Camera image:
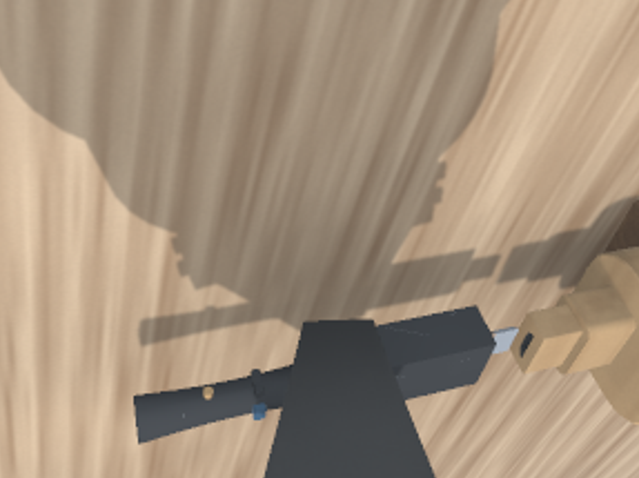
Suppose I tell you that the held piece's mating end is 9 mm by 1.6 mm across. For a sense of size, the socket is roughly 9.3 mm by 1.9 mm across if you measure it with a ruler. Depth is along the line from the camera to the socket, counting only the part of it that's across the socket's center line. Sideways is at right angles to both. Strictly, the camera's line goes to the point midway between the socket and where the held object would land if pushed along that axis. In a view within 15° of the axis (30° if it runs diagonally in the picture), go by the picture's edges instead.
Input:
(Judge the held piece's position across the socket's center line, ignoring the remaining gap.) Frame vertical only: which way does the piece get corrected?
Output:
Toward the bottom
